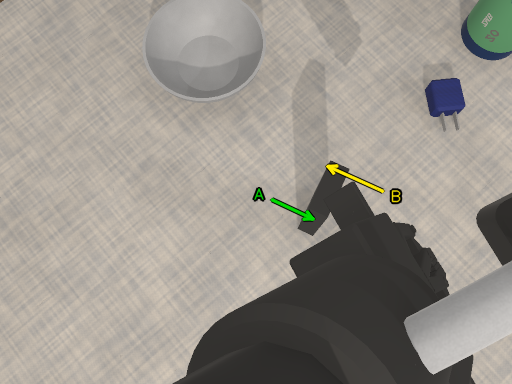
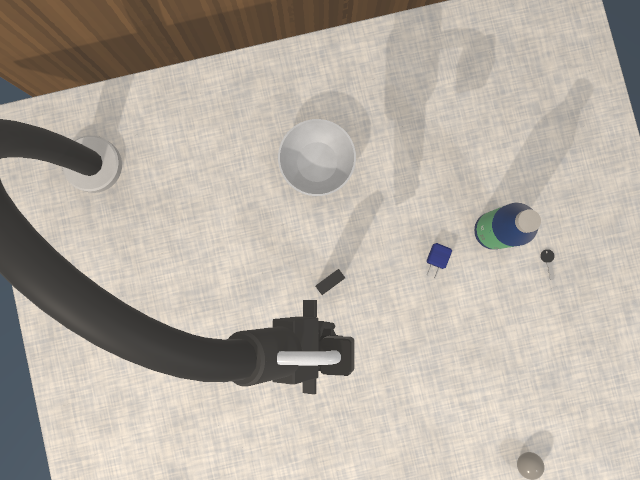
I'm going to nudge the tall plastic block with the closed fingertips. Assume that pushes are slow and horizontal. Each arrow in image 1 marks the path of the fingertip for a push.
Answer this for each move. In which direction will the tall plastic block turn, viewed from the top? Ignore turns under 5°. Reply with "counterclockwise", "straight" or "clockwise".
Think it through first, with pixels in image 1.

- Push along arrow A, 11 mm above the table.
Center of mass: [320, 202]
Path: [272, 199] to [312, 218]
Looking along the push, its line passes 8 mm right of the center of mass.
Pushing on the right turns it counterclockwise.
Answer: counterclockwise
